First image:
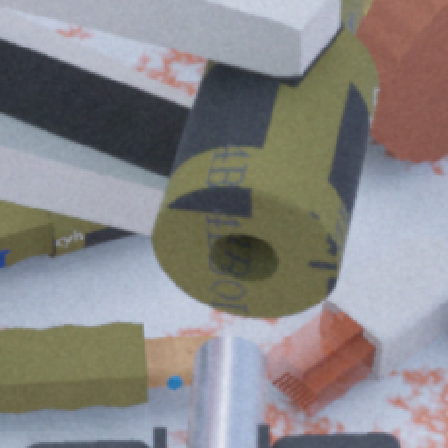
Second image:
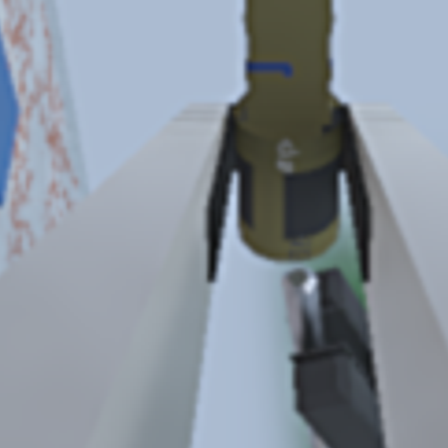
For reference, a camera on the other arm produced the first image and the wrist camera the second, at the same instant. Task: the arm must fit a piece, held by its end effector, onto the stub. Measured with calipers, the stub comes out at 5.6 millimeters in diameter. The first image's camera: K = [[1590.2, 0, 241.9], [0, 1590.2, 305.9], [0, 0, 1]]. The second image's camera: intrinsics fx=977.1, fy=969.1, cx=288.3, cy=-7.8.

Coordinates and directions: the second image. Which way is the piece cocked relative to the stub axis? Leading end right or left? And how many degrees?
Left, 7°

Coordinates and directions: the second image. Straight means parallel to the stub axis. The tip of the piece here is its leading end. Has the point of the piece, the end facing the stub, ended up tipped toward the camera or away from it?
Toward the camera

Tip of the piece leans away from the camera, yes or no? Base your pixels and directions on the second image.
No

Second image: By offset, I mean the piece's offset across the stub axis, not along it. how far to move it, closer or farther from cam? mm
closer, 1 mm

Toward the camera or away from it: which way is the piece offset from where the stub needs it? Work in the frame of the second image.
Away
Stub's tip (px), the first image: (230,353)
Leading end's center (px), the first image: (244,257)
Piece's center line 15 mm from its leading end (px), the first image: (277,133)
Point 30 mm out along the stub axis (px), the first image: (246,117)
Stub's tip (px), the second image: (298,277)
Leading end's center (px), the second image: (288,228)
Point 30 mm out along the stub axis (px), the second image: (277,147)
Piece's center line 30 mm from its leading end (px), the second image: (288,64)
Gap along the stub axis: 11 mm
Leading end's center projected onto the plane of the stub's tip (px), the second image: (296,274)
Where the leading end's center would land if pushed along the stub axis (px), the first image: (238,356)

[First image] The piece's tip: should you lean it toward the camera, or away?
toward
